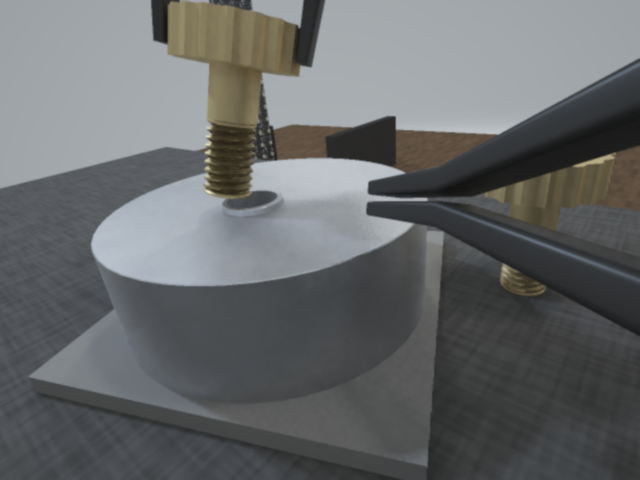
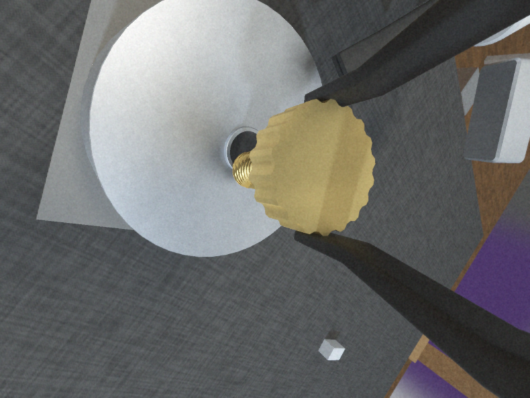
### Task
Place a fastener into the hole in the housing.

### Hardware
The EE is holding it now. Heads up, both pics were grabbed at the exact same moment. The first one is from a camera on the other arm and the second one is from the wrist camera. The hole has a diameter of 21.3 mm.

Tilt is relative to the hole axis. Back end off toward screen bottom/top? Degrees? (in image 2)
Toward screen top, 11°
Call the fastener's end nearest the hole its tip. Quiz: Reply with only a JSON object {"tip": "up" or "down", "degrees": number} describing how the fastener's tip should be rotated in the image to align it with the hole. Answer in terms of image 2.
{"tip": "up", "degrees": 11}
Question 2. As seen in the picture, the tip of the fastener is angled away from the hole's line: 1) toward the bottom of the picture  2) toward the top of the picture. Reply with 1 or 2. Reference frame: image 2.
1
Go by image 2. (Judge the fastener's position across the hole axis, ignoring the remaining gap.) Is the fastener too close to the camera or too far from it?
Too far
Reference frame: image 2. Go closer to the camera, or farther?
Closer.
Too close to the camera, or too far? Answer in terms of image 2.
Too far.
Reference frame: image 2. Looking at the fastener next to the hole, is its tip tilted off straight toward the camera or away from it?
Its tip is tilted off away from the camera.
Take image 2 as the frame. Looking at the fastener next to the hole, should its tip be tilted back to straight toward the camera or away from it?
Its tip should be tilted back toward the camera.
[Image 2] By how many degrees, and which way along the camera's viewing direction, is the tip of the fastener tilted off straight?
10° away from the camera
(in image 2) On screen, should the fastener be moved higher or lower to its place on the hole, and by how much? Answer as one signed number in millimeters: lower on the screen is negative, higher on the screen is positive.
+9.7 mm
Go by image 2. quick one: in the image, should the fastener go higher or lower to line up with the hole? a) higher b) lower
a
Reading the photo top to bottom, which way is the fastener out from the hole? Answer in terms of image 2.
Toward the bottom
